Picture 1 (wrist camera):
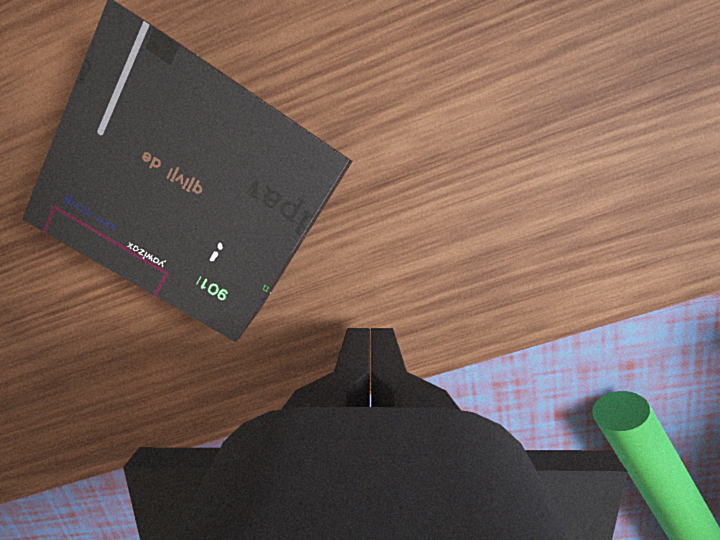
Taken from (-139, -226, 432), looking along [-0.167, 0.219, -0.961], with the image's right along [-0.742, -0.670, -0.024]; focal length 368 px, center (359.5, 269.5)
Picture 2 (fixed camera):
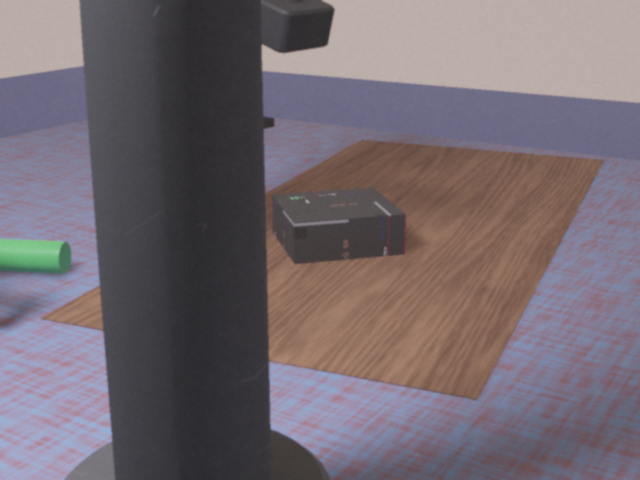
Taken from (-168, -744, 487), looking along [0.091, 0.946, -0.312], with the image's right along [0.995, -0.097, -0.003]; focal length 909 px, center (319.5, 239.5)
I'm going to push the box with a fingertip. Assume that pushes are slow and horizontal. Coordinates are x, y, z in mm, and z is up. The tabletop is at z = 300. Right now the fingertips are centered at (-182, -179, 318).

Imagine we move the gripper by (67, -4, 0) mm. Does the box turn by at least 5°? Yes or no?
No
